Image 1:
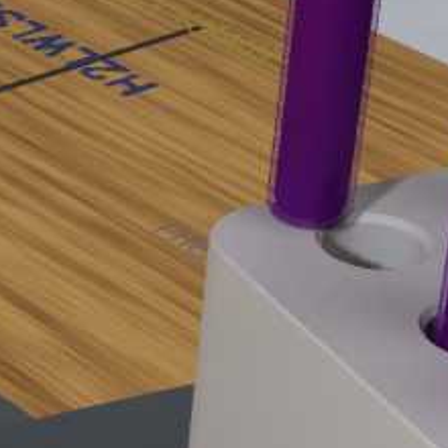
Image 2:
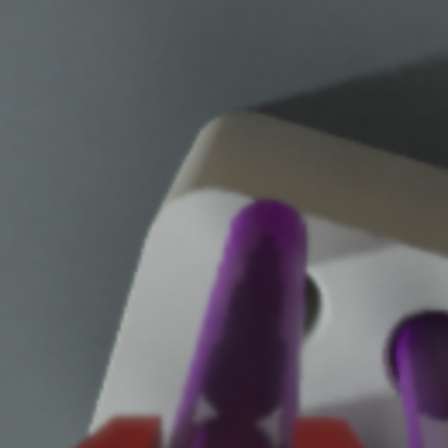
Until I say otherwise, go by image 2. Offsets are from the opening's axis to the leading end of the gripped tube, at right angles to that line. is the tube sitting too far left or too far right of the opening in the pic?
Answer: too far left
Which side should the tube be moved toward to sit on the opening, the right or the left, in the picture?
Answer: right
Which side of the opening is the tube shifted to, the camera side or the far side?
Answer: The camera side, 8 mm.
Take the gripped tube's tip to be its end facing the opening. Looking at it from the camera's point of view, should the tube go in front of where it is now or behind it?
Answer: behind
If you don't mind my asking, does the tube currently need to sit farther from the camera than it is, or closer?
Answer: farther
